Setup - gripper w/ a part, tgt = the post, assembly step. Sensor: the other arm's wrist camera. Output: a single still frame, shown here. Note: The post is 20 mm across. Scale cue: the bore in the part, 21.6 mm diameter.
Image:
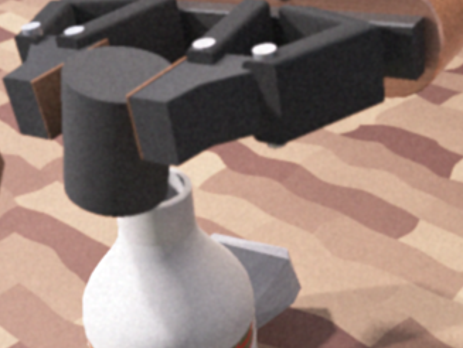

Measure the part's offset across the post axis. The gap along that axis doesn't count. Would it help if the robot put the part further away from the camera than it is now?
Yes
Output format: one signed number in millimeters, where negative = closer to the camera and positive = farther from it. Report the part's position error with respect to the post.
-6
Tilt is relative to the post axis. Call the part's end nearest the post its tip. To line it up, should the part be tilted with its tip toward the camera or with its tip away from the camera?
Tilt it 5° with its tip toward the camera.
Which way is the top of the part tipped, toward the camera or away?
toward
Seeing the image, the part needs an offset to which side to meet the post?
The right
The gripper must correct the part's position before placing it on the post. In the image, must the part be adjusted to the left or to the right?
To the right
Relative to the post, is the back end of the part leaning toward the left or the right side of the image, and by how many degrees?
Toward the right side, 9 degrees
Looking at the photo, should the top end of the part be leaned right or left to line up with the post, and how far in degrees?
Left, 9°
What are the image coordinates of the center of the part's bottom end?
(116, 185)
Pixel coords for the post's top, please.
(152, 186)
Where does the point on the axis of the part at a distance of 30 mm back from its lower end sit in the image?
(120, 75)
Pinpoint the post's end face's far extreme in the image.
(148, 167)
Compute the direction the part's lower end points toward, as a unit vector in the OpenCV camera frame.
[-0.13, 0.78, 0.61]
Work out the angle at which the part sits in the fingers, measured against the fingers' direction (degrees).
86°
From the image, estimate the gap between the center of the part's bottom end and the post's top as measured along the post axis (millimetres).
6 mm
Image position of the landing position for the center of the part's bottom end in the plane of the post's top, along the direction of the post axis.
(119, 205)
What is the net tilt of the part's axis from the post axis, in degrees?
11°
